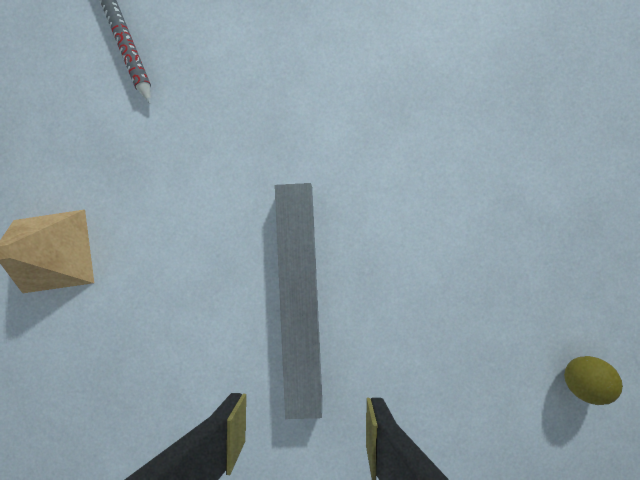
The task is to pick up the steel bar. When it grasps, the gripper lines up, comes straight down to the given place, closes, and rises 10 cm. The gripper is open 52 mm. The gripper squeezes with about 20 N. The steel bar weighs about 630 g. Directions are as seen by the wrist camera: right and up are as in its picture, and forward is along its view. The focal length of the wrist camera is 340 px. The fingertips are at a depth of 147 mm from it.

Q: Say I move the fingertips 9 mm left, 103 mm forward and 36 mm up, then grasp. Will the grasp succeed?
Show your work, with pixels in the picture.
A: Open fingertips: (263, 296) and (334, 297)
Their height above the table: 6 mm
Way in: clear.
The fingers overlap it by 13 mm from their tips.
Width at the pads: 26 mm
Once gripped, the pads press on it head-on.
Weight: about 630 g
Center of mass: (299, 298), 1 mm horizontally from the middle of where it's gripped
The pads can hold that.
Answer: Yes.

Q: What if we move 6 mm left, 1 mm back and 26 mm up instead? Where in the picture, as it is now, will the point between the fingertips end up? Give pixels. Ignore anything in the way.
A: (290, 360)

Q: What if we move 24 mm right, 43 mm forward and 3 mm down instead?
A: (351, 384)
